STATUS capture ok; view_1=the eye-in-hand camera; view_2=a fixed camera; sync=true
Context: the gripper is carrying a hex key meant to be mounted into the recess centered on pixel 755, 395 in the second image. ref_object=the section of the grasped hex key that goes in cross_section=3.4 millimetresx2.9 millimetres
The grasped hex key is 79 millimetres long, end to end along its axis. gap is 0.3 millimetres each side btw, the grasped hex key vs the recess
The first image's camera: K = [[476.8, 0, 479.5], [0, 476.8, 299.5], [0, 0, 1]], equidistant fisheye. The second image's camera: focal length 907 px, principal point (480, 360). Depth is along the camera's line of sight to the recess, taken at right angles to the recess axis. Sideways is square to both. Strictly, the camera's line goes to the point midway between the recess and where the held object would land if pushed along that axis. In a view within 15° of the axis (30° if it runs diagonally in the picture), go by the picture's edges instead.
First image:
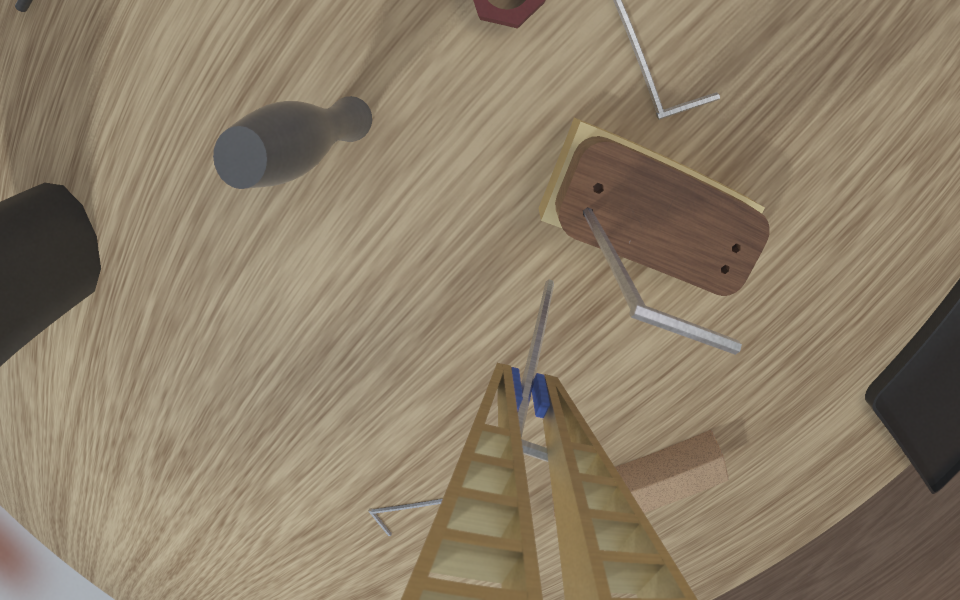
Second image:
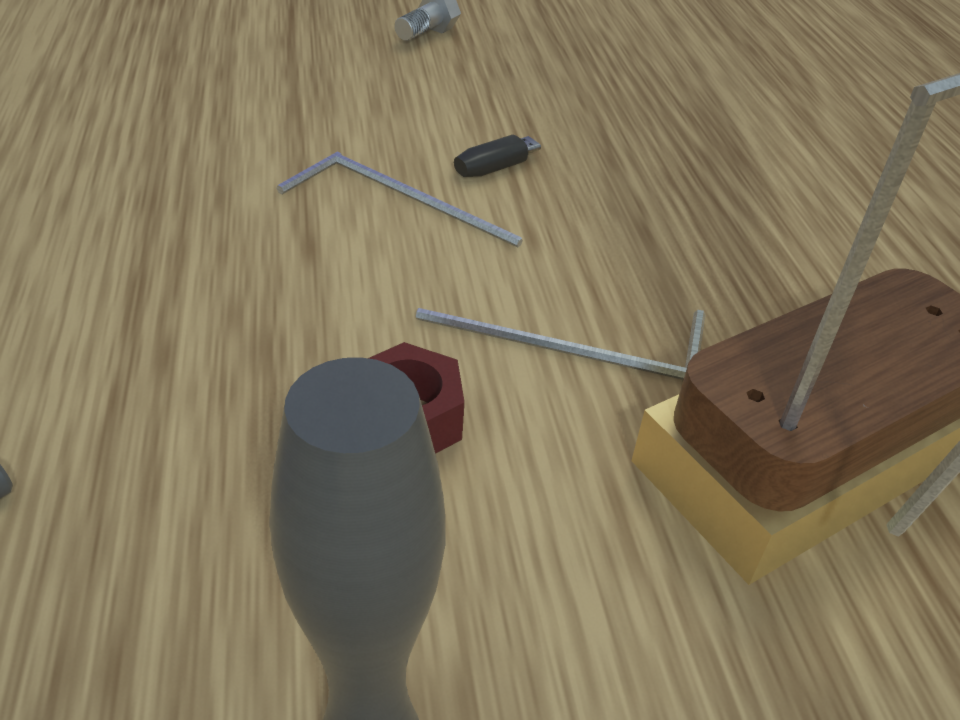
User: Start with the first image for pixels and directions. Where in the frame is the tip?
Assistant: (549, 282)
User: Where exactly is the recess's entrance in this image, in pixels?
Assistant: (598, 188)
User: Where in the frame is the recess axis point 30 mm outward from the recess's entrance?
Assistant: (616, 212)
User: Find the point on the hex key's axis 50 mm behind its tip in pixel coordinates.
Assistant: (530, 370)
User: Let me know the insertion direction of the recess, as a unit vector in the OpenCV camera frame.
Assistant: [0.06, -0.45, 0.89]
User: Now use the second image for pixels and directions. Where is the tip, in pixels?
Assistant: (894, 528)
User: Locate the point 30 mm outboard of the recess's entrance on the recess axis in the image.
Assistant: (797, 284)
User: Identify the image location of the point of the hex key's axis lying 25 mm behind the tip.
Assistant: (954, 462)
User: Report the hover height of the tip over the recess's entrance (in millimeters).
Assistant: 0 mm
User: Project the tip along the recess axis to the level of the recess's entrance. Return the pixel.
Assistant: (894, 530)
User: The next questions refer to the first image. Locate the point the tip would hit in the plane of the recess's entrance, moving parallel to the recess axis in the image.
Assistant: (549, 282)
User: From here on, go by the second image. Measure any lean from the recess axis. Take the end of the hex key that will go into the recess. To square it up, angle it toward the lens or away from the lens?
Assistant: Toward the lens
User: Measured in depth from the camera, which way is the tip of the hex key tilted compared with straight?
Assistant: Away from the camera
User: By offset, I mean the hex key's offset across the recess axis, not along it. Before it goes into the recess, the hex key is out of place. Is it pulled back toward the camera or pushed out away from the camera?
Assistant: Pulled back
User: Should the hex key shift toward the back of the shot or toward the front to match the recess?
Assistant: Toward the back
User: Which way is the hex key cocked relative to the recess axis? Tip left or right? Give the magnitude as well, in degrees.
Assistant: Left, 4°
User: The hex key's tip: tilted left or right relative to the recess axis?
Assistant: Left
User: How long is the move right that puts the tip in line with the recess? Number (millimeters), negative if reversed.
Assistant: -34
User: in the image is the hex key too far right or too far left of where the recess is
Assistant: too far right
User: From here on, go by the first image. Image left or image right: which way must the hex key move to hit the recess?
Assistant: Image right
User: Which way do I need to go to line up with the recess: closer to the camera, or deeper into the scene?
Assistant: Closer to the camera.
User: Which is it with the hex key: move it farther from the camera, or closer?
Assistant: Move it closer to the camera, 27 mm.
